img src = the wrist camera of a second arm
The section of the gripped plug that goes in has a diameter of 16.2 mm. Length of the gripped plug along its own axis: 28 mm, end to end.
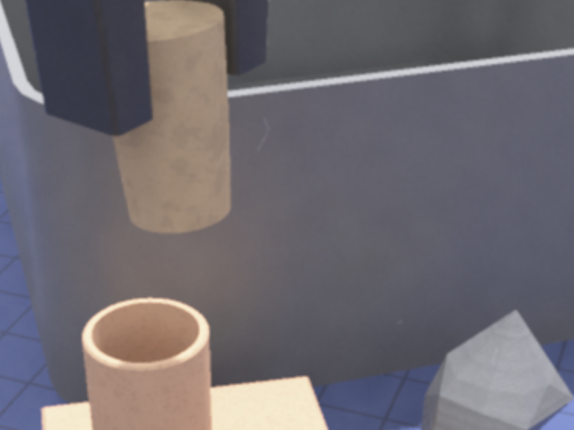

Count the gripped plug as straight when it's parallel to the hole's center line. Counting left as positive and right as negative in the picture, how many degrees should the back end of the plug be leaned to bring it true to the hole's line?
-3°
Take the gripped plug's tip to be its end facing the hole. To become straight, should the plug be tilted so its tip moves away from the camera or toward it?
It should be tilted so its tip moves away from the camera.
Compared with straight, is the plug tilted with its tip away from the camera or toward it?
It's tilted with its tip toward the camera.
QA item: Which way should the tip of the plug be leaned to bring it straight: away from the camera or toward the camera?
The tip should be leaned 3° away from the camera.
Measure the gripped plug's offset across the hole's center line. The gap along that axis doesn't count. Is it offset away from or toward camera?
Toward
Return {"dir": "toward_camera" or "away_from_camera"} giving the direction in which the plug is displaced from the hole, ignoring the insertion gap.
{"dir": "toward_camera"}
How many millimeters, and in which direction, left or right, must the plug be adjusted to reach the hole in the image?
6.2 mm, left
